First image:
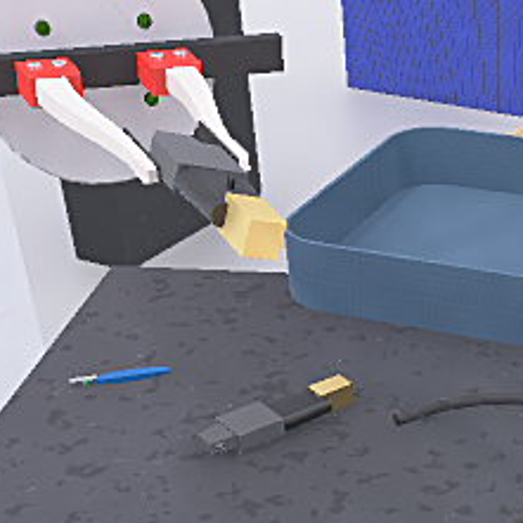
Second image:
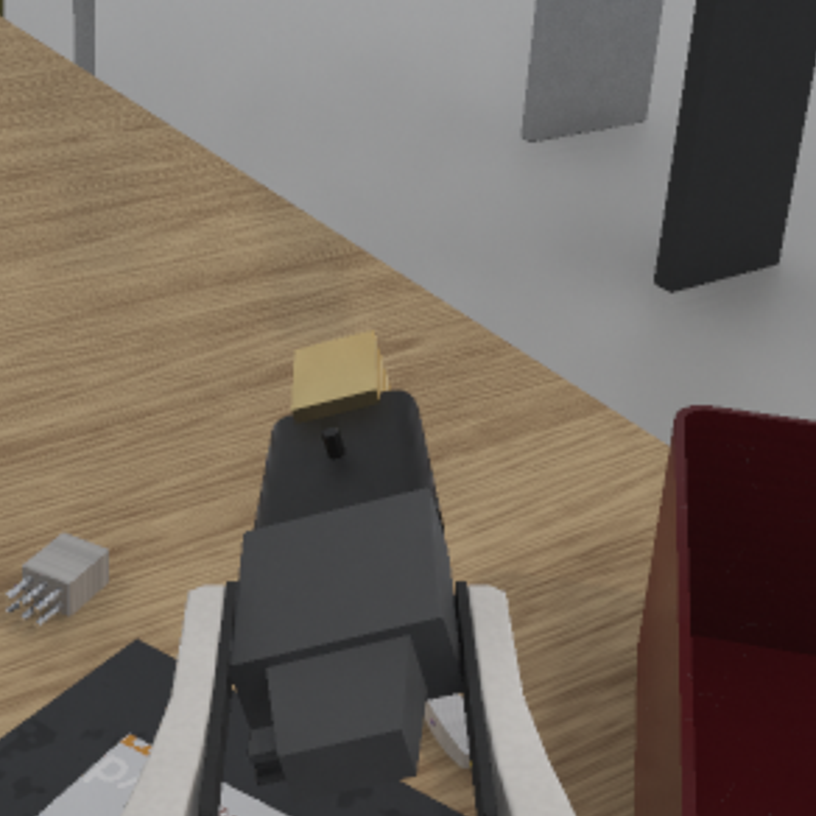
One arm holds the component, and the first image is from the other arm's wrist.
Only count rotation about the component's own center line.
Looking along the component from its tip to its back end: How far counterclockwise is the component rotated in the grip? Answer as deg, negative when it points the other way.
-15.4
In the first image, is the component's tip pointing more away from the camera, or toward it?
Toward
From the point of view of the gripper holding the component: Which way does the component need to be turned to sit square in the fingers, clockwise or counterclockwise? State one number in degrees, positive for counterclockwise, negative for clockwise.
-15.4
